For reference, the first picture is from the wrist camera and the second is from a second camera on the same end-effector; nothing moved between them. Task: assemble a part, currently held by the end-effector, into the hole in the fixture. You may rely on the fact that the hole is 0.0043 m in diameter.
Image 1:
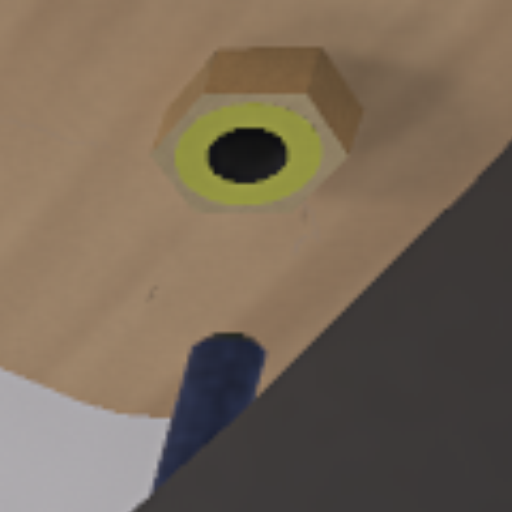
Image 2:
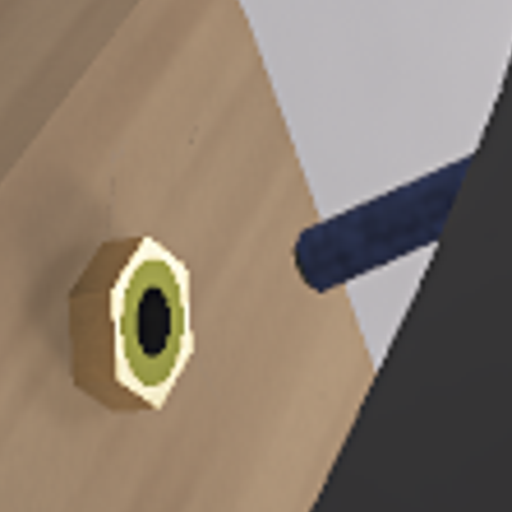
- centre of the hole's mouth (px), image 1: (247, 155)
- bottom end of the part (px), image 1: (231, 342)
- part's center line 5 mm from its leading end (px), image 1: (206, 428)
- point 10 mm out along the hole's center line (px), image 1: (198, 296)
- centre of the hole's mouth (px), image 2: (152, 321)
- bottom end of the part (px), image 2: (304, 265)
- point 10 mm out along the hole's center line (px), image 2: (291, 305)
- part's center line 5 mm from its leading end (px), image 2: (375, 233)
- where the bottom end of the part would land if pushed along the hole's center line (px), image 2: (140, 284)
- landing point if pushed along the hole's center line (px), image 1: (287, 175)
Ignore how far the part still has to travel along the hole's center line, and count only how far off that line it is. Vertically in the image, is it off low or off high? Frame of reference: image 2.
High
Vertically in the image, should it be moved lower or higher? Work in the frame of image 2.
Lower
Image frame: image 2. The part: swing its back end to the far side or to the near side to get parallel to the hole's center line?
near side
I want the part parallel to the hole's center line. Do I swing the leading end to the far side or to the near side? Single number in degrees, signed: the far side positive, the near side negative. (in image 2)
+7
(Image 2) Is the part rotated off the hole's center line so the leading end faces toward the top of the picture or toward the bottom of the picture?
down
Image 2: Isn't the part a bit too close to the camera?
Yes
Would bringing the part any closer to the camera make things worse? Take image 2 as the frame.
Yes
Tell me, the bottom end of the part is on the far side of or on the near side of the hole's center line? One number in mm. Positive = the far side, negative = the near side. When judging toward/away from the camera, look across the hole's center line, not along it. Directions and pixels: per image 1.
+1.2
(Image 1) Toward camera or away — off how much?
1.2 mm away from the camera.
